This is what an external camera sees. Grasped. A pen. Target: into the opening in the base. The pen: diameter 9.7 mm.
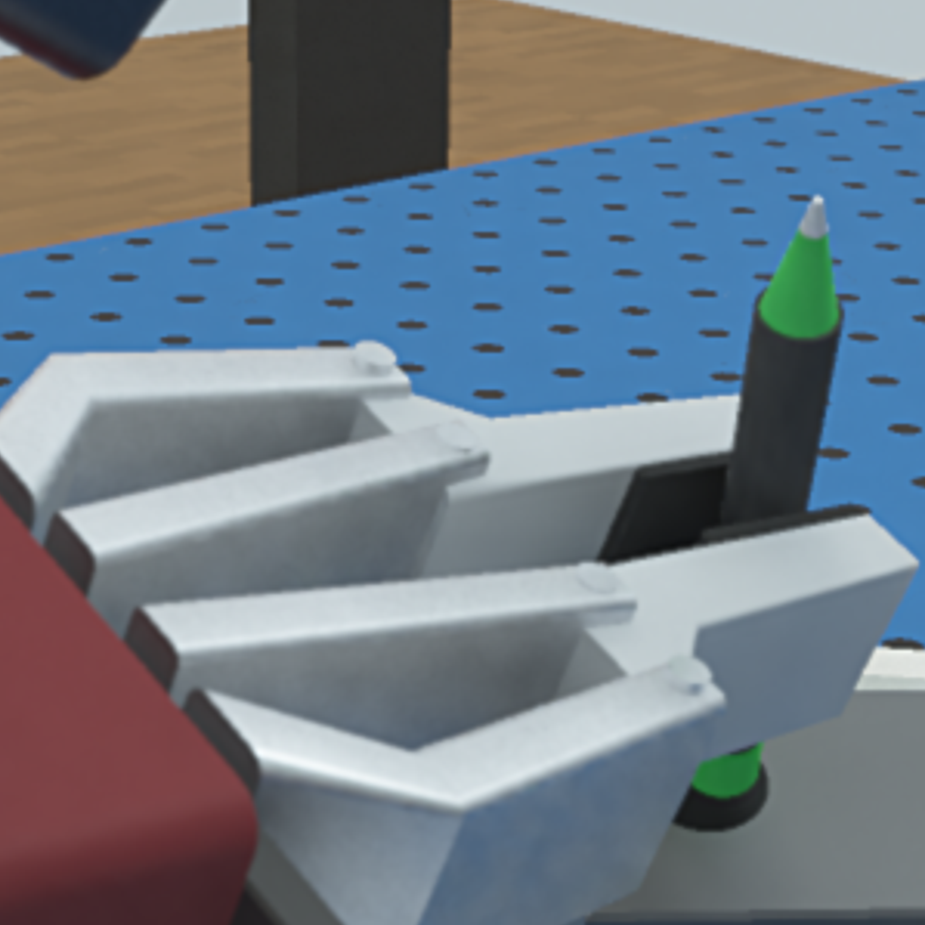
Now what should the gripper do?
It's lined up and straight, so push it straight in.
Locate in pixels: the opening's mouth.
[704, 781]
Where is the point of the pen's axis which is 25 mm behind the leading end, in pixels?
[742, 640]
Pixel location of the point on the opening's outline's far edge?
[713, 732]
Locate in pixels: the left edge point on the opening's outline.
[640, 770]
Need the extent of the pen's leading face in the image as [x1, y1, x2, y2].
[689, 748, 749, 794]
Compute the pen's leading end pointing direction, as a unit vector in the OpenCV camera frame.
[-0.09, 0.64, 0.76]
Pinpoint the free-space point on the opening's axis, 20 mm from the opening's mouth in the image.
[721, 678]
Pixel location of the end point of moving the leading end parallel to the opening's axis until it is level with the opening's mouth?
[718, 777]
